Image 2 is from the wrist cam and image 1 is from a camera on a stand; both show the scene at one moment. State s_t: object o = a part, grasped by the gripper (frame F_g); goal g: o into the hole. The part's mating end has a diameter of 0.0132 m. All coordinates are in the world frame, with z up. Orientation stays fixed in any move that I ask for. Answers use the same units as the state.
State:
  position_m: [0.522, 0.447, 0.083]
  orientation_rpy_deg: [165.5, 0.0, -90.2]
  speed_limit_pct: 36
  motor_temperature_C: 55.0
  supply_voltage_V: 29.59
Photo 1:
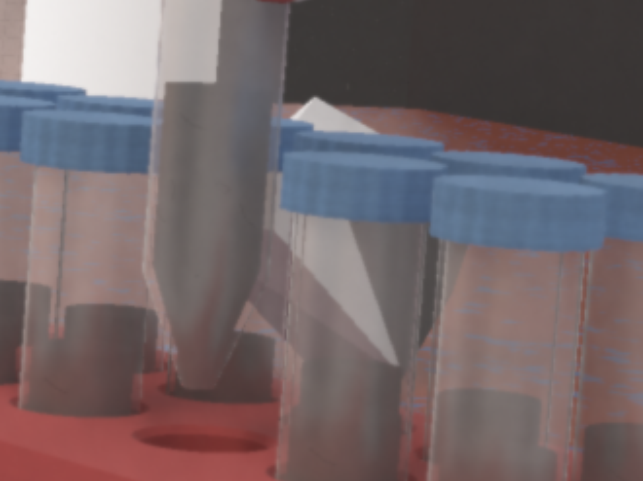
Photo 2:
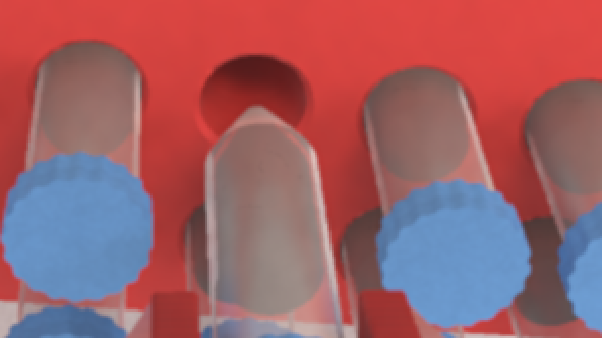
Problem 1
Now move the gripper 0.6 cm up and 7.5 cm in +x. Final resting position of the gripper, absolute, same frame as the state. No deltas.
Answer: [0.597, 0.447, 0.089]
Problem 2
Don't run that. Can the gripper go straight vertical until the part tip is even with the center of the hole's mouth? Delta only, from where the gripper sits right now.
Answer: [0.000, 0.000, -0.006]
